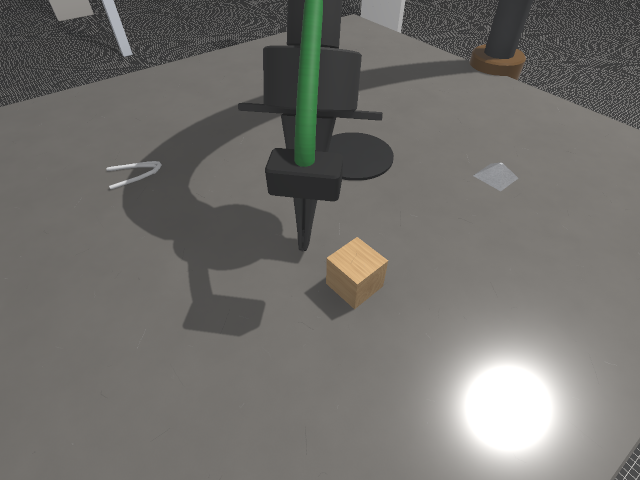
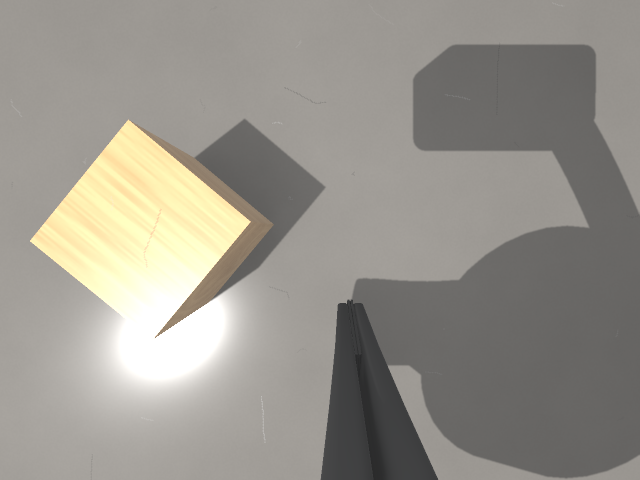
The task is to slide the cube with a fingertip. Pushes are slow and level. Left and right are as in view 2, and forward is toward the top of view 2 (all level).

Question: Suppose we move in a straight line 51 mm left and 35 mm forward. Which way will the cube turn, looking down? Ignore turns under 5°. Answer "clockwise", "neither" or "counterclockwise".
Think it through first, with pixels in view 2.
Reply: The push goes from [348, 319] to [193, 213].
In view 2, it goes mostly left.
The center of mass is at [177, 231]. Projected to the push's height, it's at [189, 230].
The push's line passes above the center of mass.
Pushing left, above the center of mass, turns it counterclockwise.
Answer: counterclockwise
